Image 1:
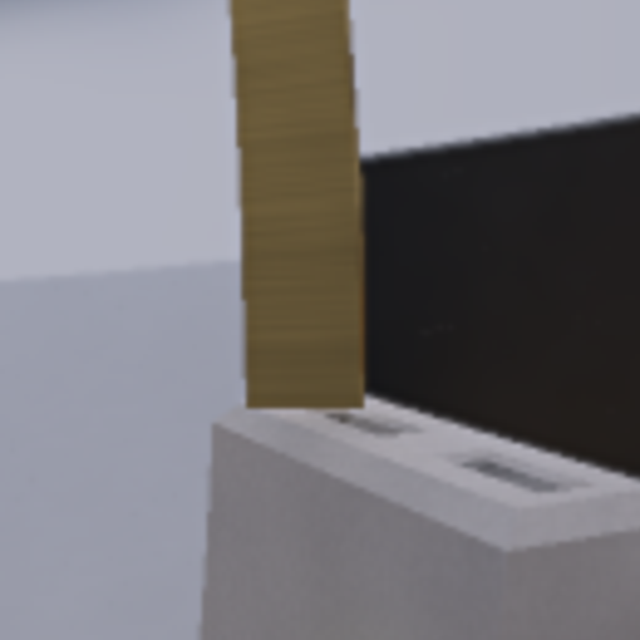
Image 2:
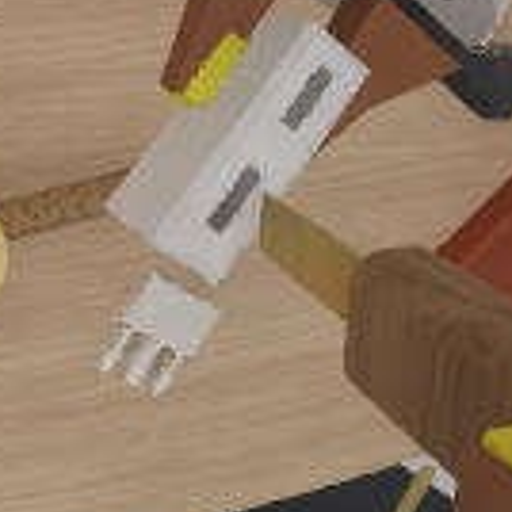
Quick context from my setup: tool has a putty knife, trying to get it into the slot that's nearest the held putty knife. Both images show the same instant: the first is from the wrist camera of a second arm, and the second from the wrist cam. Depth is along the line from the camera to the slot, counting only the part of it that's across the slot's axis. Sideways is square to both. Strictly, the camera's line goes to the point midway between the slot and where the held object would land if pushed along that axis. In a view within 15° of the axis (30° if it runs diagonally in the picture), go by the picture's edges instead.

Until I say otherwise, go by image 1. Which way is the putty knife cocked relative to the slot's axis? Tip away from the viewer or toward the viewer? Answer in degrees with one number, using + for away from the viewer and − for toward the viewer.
-5
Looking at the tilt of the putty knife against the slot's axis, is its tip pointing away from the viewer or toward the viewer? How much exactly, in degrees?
Toward, 5°
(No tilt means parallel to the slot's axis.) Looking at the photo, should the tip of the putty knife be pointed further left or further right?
It should be pointed further left.
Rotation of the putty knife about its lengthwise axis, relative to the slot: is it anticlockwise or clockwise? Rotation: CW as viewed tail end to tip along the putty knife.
Anticlockwise
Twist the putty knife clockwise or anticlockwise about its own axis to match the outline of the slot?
Clockwise
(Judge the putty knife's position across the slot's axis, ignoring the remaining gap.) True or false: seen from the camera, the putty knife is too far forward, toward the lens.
True
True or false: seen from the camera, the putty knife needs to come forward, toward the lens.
False
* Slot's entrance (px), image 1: x=364, y=419
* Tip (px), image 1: x=304, y=408
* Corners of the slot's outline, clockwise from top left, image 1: x=311, y=409, x=348, y=405, x=421, y=430, x=382, y=434
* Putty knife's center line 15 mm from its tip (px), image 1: x=301, y=234
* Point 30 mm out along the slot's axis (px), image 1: x=369, y=75
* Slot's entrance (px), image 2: x=236, y=199
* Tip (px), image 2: x=262, y=219
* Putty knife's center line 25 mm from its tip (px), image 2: x=312, y=258
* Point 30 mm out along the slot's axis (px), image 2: x=306, y=229
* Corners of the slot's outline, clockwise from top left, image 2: x=250, y=164, x=264, y=176, x=222, y=235, x=207, y=223
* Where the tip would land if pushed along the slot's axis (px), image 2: x=259, y=218
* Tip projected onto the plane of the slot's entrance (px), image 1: x=303, y=424
